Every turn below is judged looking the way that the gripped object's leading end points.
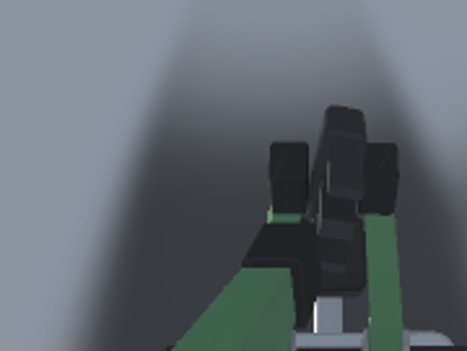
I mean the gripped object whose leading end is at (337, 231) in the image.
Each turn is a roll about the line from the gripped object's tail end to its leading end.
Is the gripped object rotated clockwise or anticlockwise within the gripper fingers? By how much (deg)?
10° anticlockwise
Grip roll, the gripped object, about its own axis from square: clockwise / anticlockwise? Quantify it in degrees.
10° anticlockwise
